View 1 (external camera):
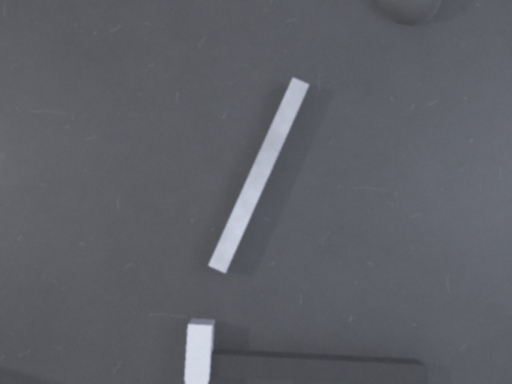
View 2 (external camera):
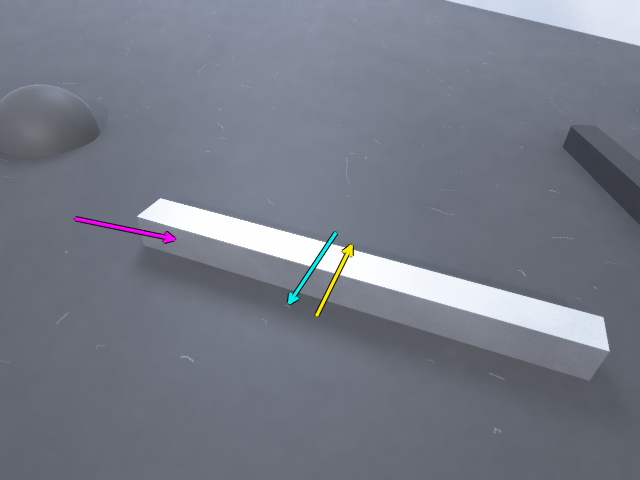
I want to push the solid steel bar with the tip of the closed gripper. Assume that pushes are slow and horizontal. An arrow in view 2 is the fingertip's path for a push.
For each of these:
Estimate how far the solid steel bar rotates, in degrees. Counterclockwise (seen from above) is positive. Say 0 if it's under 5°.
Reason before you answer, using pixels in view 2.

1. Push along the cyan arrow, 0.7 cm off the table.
Center of mass: (344, 276)
Path: (335, 233) to (289, 302)
Looking along the push, its line passes 1.6 cm right of the center of mass.
Pushing on the right turns it counterclockwise.
Answer: 21
